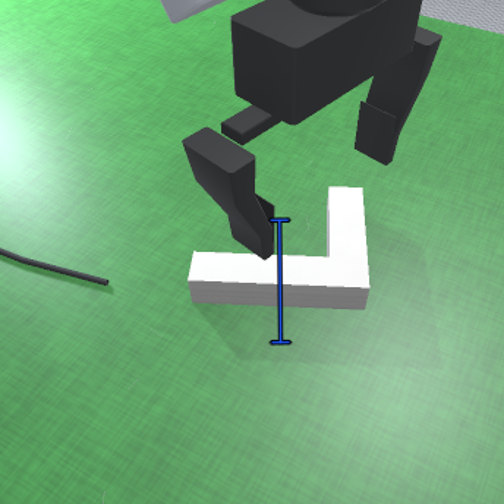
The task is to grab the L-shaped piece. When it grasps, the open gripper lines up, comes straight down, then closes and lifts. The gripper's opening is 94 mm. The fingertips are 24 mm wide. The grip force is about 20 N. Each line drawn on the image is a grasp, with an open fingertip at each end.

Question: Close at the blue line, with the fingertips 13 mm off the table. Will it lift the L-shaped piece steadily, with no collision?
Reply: Yes
